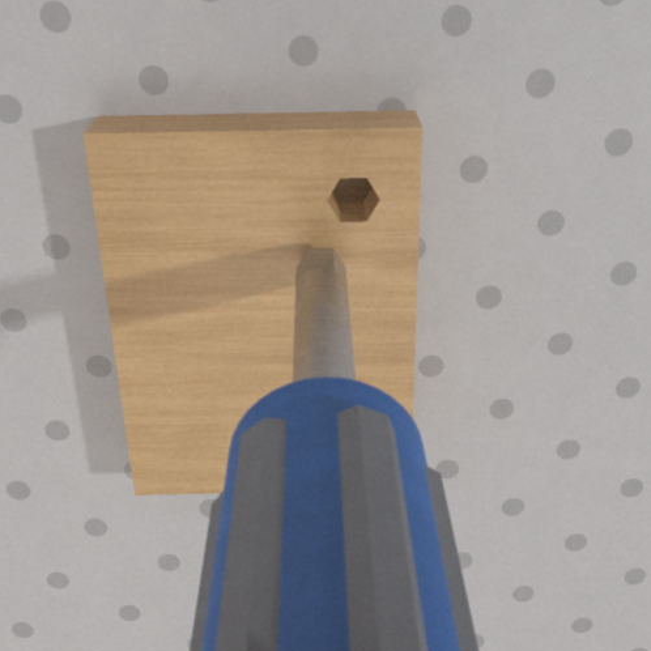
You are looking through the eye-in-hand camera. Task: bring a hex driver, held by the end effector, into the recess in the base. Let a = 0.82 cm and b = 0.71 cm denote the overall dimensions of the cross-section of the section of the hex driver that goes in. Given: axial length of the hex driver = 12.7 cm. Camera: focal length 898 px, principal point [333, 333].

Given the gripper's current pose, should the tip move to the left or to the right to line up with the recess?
right
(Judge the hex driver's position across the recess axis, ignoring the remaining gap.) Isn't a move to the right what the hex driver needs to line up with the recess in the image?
Yes
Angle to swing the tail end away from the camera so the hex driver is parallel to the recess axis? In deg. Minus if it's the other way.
0
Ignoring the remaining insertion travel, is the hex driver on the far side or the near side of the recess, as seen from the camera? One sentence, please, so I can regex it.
It is on the far side.
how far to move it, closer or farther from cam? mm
closer, 10 mm
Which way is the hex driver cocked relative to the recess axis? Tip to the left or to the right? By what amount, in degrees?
0°
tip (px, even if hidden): [320, 266]
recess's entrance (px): [353, 200]
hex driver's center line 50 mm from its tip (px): [325, 439]
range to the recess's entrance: 14.8 cm
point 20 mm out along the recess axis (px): [359, 246]
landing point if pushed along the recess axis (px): [320, 258]
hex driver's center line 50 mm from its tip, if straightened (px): [325, 438]
